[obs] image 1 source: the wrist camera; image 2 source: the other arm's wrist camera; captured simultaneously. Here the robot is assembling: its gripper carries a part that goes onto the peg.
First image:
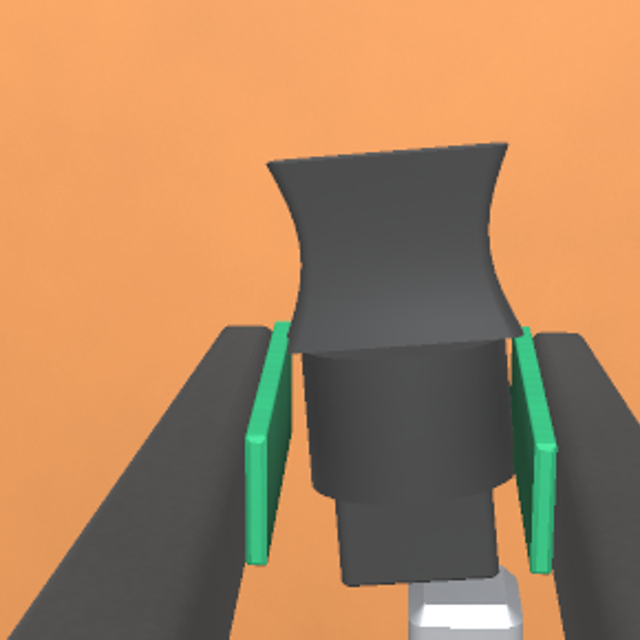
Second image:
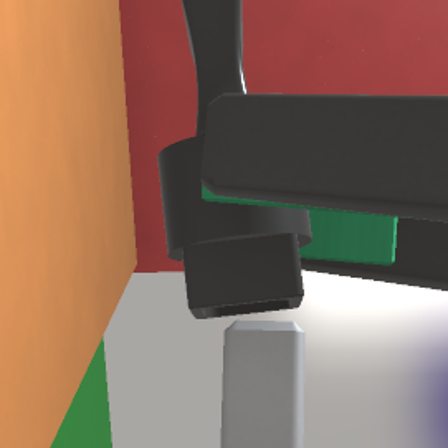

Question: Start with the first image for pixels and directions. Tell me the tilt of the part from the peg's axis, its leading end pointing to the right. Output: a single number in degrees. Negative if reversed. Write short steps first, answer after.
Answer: Leading end at [420, 557]
30 mm back along its center line: [396, 264]
If it were straight, that would be at [416, 271]
The difference has a component of 20.5 px to the left
At about 9.97 px/mm, that's 20.5 / 9.97 = 2.1 mm
Its tail end leans asin(2.1 / 30) = 4° that way, so its leading end points to the right
=> +4
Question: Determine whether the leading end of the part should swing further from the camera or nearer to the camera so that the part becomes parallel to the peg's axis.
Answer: Further
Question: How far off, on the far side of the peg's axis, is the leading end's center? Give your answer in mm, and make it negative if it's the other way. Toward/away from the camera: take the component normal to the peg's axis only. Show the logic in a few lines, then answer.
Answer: The first image: leading end at [420, 557], peg at [464, 583]
The second image: leading end at [247, 308], peg at [264, 325]
Let g be the gap along the axis, d the offset away from the first image's camera, and s the offset to the right in the first image
s ≈ -4.4 mm
In the first image it looks 2.5 mm out along the axis: 0.89 g + 0.46 d + 0.01 s = 2.5
In the second image it looks -2.5 mm across the axis (right is positive): -1.0 d + 0.02 s = -2.5
Solving: g = 1.6 mm, d = 2.4 mm
=> +2.4
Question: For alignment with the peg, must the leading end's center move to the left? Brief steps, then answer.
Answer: Leading end at [420, 557], peg at [464, 583]
Gap along the axis ≈ 1.6 mm
Pushed straight on, it lands at [420, 571]
Its miss has a component of 43.3 px to the left
Scale that way ≈ 9.9 px/mm
Offset = 43.3 / 9.9 = 4.4 mm
=> No
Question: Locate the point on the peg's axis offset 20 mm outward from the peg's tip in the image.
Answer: [462, 393]
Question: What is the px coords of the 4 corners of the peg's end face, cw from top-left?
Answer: [423, 564], [502, 564], [507, 604], [423, 604]
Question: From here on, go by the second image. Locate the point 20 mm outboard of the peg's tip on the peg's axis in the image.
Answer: [267, 189]
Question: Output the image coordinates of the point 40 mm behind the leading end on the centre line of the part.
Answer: [215, 30]
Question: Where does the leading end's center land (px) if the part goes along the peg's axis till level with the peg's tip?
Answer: [246, 320]
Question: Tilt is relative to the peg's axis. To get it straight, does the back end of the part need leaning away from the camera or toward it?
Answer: Away from the camera
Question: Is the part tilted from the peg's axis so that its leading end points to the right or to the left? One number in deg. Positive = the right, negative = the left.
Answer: +8
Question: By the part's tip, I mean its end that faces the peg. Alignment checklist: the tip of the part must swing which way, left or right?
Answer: left
